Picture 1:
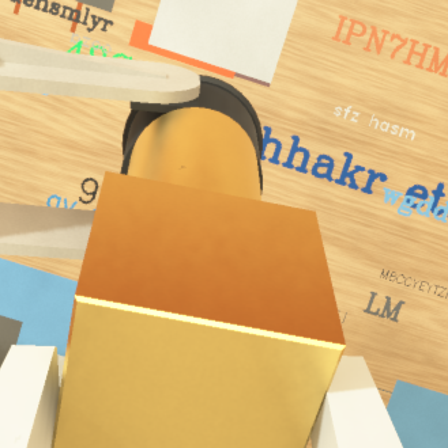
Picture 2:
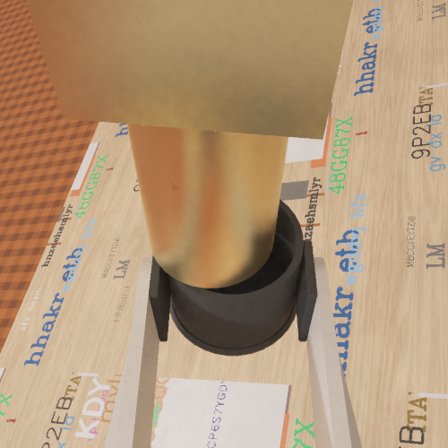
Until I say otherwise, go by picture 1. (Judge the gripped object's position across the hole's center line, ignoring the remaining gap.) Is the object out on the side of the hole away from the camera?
No
